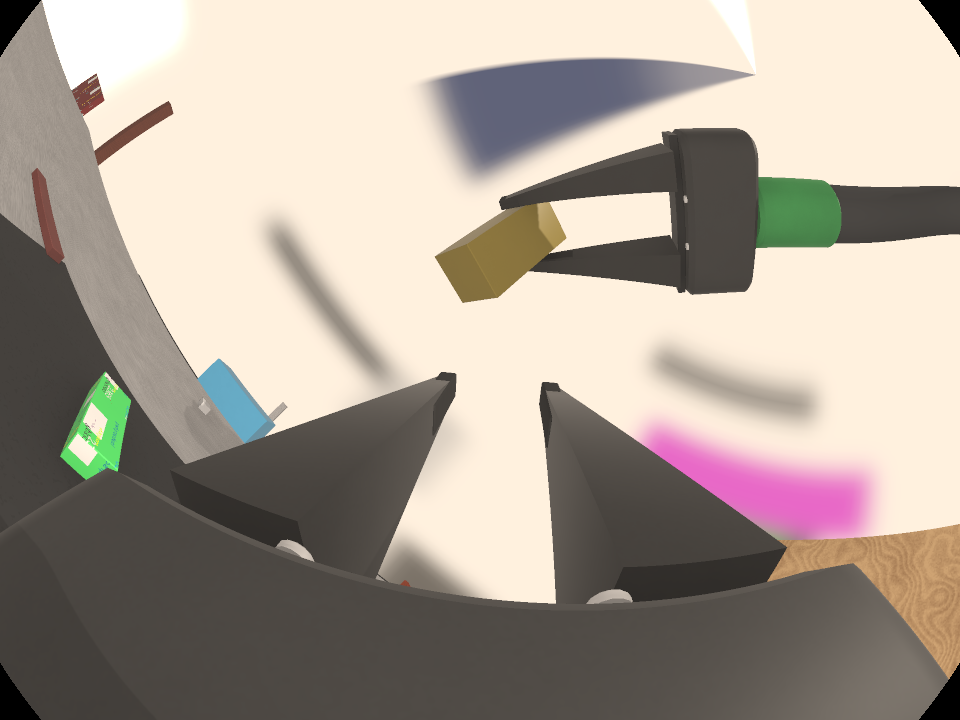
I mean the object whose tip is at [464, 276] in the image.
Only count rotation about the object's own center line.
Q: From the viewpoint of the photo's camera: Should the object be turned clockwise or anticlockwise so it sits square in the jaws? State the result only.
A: clockwise
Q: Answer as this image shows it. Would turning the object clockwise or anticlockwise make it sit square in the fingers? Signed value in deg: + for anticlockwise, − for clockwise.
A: -16
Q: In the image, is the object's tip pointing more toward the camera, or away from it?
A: toward
